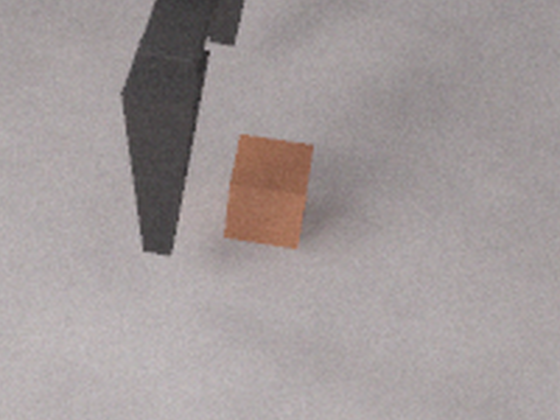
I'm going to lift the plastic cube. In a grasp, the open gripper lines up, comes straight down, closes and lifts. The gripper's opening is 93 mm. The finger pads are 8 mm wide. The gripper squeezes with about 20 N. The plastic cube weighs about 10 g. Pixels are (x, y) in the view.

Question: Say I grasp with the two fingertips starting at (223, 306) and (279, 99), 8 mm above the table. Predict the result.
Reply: It's held firmly, and lifts cleanly.
